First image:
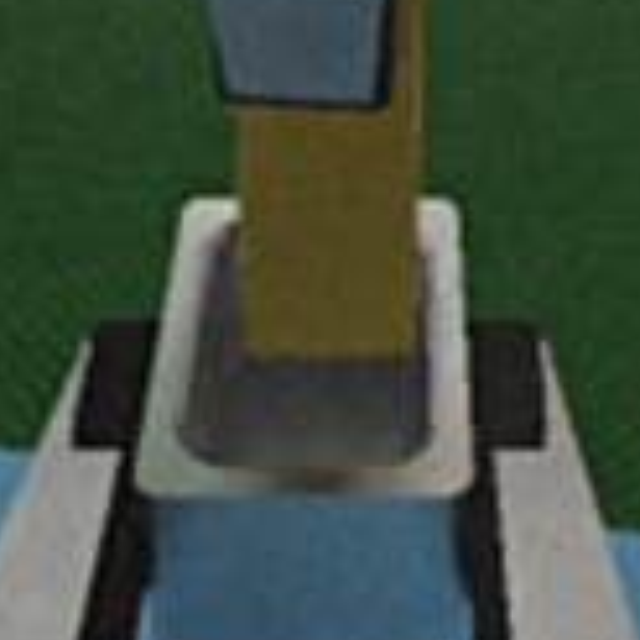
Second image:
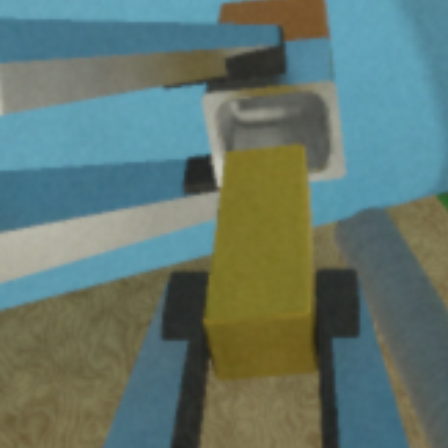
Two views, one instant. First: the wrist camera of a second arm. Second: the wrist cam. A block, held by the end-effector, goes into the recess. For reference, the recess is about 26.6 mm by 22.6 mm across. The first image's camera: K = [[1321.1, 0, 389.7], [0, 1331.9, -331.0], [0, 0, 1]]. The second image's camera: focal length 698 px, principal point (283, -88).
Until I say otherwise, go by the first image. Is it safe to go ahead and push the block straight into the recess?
Yes. It's lined up and straight, so slide it straight in.
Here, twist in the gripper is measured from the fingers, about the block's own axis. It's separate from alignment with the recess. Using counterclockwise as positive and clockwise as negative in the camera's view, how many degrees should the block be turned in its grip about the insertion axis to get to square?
-5°
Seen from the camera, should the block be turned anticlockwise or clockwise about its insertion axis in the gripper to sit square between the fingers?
Clockwise
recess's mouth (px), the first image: (312, 329)
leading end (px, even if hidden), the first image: (334, 269)
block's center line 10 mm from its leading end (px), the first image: (333, 185)
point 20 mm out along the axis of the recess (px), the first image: (307, 166)
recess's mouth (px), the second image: (275, 137)
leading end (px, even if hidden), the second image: (268, 171)
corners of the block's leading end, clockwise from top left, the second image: (227, 151), (301, 144), (308, 191), (235, 198)
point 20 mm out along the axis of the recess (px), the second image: (273, 194)
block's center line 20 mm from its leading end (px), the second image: (265, 236)
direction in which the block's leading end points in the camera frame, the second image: [0.00, -0.33, 0.94]
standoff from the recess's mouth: 9.6 mm
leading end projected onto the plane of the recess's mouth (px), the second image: (269, 145)
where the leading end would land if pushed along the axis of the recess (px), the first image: (336, 345)
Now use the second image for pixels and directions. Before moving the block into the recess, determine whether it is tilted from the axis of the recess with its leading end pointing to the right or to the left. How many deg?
0 degrees
